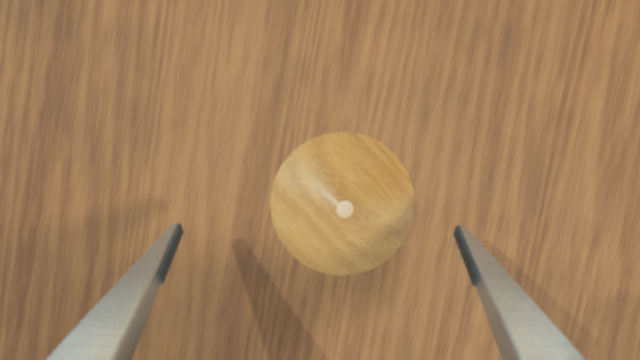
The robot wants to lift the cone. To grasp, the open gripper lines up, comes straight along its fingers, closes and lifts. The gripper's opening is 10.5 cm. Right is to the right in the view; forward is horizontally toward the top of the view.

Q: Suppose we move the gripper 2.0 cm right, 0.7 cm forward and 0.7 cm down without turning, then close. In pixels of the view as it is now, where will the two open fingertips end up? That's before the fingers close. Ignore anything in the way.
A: (237, 206) and (497, 207)

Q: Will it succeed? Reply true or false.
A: false
